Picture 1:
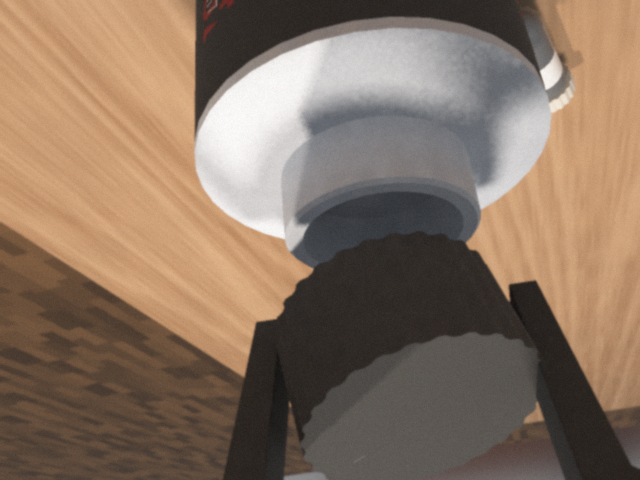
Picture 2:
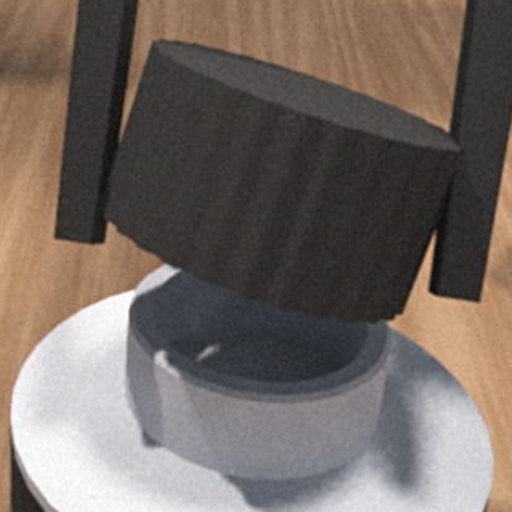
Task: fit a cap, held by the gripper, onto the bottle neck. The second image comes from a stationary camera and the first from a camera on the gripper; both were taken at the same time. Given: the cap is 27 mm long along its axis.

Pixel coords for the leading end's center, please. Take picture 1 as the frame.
(385, 316)

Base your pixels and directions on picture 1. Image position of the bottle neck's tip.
(383, 235)

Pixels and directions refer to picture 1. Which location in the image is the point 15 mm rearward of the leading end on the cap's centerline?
(406, 368)

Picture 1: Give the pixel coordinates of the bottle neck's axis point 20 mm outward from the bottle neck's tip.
(394, 315)

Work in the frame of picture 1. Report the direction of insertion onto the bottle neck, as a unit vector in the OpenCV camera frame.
[-0.08, -0.87, 0.48]

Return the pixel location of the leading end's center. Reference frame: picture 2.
(250, 250)

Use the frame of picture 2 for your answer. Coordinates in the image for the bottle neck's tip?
(258, 315)

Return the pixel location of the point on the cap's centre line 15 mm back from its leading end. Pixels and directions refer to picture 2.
(280, 165)

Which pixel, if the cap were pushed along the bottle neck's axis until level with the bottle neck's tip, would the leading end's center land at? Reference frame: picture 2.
(240, 335)

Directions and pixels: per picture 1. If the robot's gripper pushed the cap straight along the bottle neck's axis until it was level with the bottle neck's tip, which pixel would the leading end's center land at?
(376, 250)

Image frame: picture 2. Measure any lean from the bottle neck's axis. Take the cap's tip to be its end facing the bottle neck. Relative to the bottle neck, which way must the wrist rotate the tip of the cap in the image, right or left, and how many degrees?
Right, 12 degrees

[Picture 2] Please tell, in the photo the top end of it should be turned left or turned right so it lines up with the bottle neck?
left

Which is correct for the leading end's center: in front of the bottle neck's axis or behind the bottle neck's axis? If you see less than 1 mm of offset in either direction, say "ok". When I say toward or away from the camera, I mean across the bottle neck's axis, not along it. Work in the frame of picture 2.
in front

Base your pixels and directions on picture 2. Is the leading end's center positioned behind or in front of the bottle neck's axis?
in front

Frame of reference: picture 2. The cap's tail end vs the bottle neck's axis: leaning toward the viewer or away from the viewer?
away

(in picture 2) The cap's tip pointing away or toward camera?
toward
